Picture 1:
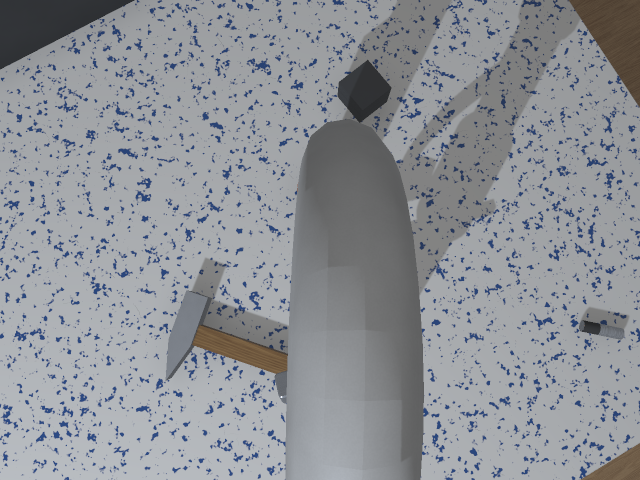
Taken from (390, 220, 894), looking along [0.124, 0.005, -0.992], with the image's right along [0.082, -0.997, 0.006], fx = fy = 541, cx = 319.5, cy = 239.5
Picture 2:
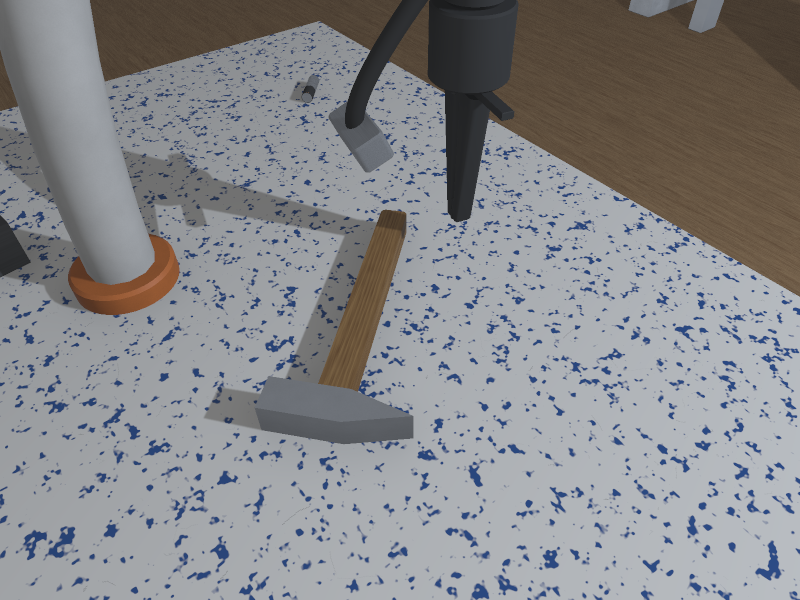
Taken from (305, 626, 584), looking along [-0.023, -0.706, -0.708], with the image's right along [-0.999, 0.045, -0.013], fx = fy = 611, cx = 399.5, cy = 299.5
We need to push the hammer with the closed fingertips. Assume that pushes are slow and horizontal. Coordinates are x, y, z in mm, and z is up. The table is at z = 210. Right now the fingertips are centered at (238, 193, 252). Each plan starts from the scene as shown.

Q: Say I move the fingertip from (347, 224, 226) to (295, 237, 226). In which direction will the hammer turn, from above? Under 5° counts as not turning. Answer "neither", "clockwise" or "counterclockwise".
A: clockwise

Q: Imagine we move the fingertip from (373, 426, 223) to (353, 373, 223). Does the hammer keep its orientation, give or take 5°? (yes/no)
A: yes

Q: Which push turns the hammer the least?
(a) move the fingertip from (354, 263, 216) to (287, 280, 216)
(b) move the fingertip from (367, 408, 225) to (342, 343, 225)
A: (b)

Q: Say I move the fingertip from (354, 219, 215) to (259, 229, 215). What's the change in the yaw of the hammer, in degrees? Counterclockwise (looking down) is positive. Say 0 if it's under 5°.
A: -26

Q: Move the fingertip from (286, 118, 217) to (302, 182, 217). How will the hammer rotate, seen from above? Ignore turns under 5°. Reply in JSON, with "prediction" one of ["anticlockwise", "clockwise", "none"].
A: {"prediction": "none"}
